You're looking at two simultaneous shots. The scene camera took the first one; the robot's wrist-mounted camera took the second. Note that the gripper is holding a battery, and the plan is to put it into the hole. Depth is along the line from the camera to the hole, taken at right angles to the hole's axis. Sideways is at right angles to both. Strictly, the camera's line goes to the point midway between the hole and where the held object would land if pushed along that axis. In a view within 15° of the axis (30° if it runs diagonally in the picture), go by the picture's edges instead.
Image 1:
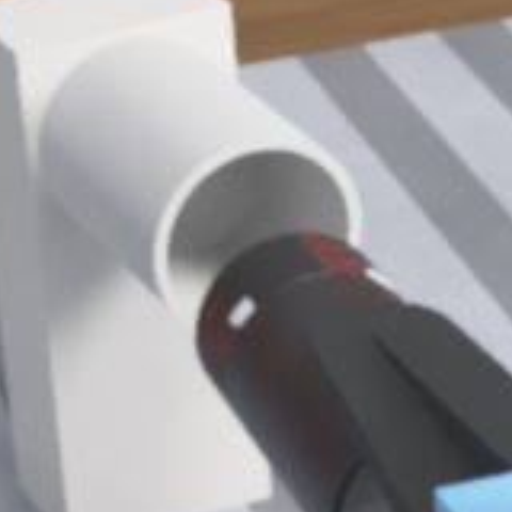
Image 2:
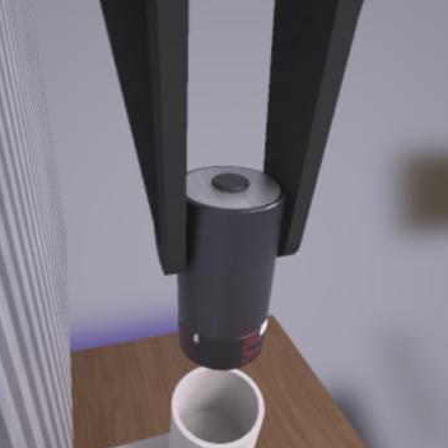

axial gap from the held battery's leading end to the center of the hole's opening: 25.0 mm

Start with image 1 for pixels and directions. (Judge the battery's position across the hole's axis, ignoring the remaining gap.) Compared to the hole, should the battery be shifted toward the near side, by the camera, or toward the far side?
Toward the far side, 4.8 mm.
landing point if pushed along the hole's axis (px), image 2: (213, 385)
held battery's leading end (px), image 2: (221, 337)
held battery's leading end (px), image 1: (289, 320)
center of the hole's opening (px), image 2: (218, 403)
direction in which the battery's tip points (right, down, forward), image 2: [-0.06, 0.82, 0.57]

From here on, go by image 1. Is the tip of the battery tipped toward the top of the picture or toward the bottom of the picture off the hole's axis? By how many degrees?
up, 6°

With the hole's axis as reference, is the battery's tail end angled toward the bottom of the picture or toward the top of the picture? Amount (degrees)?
down, 6°

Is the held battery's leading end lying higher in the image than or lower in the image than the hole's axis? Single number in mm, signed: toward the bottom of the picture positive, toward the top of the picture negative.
5.2
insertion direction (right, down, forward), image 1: [-0.23, -0.34, 0.91]
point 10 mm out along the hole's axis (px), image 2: (221, 386)
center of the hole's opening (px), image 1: (258, 241)
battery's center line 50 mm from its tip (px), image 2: (230, 185)
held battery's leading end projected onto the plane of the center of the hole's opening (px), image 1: (210, 249)

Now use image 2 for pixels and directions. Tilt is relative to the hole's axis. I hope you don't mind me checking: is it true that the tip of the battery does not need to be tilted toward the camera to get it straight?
Yes

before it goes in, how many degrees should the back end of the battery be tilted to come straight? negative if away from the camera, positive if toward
+4°

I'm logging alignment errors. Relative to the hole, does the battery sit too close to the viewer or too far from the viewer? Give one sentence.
It sits too far from the viewer.

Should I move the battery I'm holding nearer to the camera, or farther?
I should move it nearer.
